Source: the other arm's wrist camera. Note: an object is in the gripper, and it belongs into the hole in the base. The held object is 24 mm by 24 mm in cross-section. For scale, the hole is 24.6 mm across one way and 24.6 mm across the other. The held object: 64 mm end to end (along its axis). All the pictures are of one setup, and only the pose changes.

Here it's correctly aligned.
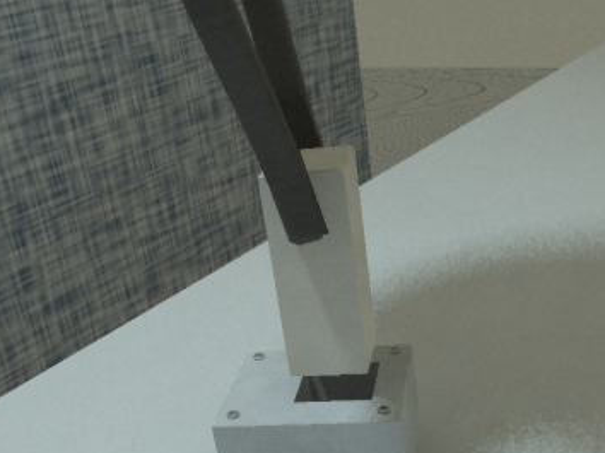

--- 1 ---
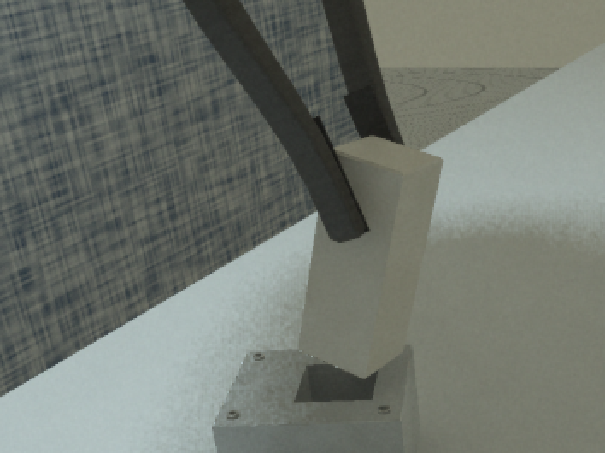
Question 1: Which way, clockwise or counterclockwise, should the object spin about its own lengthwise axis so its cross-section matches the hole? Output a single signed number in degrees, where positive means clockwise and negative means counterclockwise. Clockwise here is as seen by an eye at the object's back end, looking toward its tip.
-24
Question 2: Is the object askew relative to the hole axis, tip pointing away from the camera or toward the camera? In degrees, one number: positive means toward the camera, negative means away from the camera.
-3
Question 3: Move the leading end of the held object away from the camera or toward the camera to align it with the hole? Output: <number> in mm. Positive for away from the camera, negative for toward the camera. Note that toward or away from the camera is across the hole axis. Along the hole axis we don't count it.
3.5
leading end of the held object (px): (351, 352)

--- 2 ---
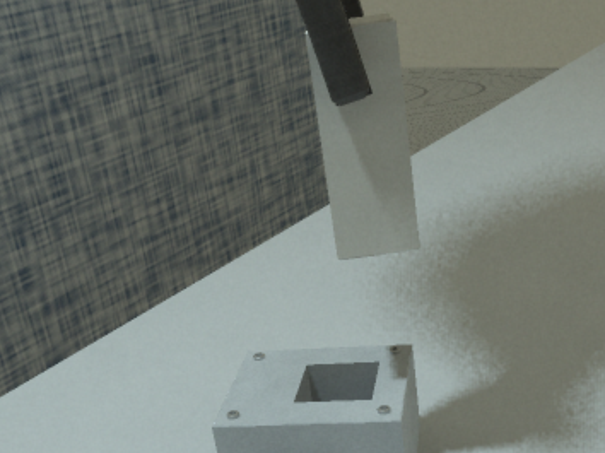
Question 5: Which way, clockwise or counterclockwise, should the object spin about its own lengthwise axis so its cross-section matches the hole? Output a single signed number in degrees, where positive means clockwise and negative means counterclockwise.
9
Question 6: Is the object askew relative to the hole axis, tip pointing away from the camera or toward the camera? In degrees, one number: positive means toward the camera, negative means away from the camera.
4
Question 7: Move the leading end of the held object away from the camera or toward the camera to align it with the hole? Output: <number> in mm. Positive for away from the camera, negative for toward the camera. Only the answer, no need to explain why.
-3.8
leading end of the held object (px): (377, 244)

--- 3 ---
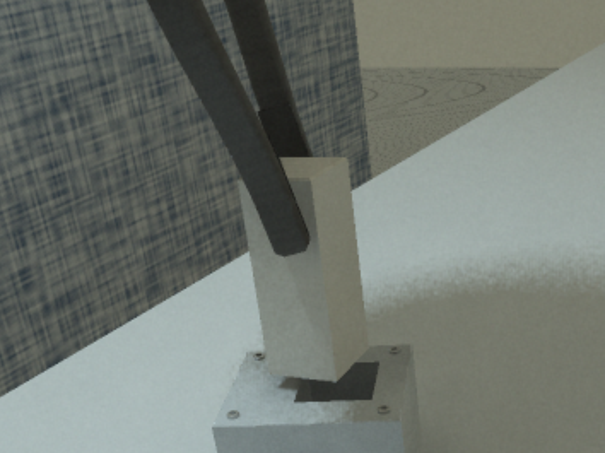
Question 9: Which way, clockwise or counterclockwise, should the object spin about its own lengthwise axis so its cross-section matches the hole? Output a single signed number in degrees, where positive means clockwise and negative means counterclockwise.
-18
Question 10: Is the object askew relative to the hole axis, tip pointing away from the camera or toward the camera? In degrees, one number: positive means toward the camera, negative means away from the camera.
2
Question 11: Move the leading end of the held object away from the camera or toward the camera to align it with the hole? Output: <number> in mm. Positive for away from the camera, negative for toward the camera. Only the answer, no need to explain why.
-5.2
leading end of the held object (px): (319, 362)

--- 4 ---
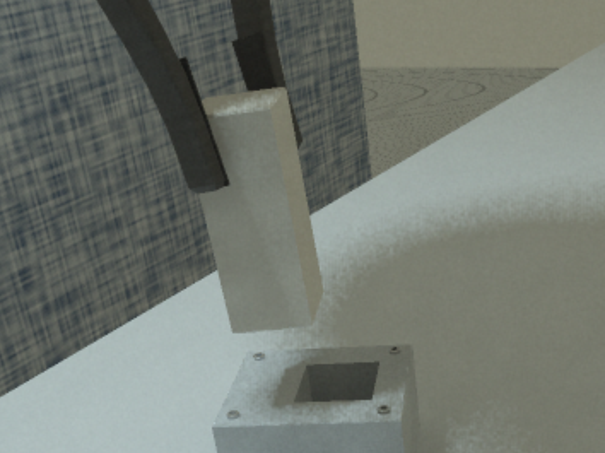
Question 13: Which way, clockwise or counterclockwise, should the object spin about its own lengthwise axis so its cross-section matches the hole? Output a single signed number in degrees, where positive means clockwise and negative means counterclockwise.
1
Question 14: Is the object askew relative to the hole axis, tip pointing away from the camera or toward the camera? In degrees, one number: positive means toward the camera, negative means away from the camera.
0
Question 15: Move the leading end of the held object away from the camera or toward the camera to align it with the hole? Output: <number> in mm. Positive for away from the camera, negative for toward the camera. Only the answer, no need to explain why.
3.3
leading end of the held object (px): (279, 313)

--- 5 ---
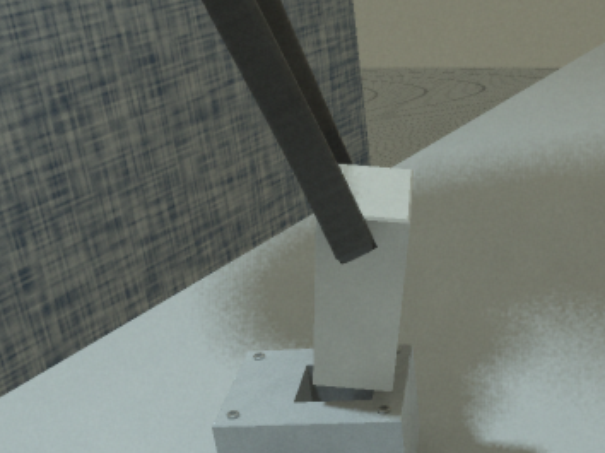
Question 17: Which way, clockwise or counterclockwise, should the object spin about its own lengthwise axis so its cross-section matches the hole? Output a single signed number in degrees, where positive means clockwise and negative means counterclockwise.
2
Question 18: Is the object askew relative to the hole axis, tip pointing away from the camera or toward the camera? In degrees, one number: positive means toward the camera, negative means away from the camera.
-18
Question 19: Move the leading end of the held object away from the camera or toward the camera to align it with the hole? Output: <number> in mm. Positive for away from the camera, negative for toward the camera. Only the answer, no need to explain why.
4.6
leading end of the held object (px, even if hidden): (355, 361)
